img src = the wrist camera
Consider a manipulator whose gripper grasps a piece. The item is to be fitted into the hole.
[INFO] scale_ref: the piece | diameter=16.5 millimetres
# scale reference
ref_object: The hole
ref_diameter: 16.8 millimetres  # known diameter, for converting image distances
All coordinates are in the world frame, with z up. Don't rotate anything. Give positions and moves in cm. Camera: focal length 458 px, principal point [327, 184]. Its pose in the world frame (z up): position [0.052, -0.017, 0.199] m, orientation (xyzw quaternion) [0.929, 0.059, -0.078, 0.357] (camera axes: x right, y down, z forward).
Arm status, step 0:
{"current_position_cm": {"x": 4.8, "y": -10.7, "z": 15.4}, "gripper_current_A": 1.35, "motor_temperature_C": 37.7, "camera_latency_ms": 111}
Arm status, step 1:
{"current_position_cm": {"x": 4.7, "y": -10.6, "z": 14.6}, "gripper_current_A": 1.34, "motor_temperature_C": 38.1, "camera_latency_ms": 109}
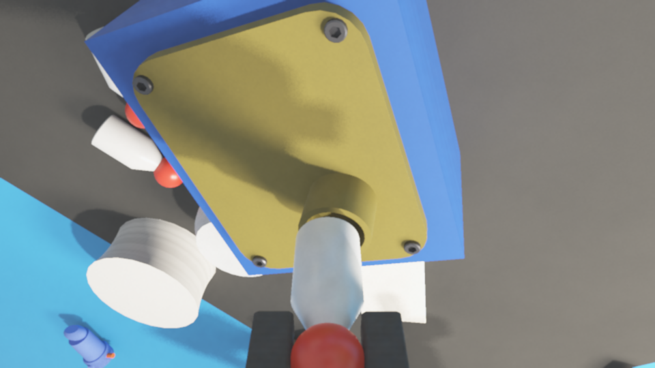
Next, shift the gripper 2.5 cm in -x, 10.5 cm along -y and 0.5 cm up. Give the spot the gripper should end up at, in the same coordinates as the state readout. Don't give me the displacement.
{"x": 2.2, "y": -21.1, "z": 15.1}
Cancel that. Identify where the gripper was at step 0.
{"x": 4.8, "y": -10.7, "z": 15.4}
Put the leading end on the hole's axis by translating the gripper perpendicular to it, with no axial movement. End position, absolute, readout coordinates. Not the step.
{"x": 4.8, "y": -10.9, "z": 14.6}
